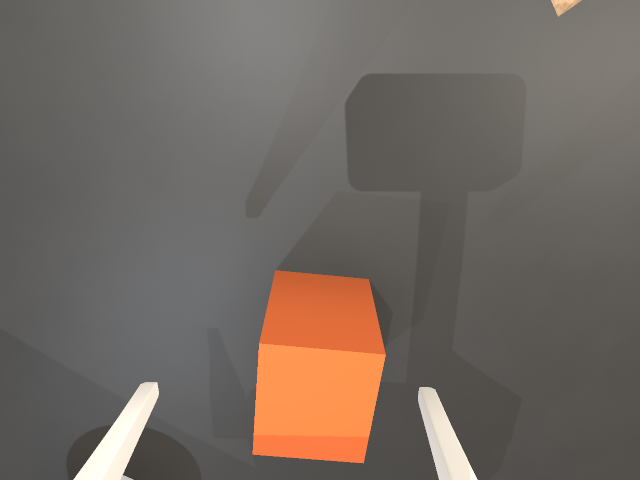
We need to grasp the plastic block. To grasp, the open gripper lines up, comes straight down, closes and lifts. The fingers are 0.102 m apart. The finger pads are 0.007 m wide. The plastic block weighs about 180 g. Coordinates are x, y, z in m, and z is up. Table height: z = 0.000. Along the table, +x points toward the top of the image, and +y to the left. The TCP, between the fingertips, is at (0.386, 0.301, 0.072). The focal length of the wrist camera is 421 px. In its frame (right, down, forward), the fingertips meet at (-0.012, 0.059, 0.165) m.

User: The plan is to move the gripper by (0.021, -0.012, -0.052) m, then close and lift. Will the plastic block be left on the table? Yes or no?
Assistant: Yes
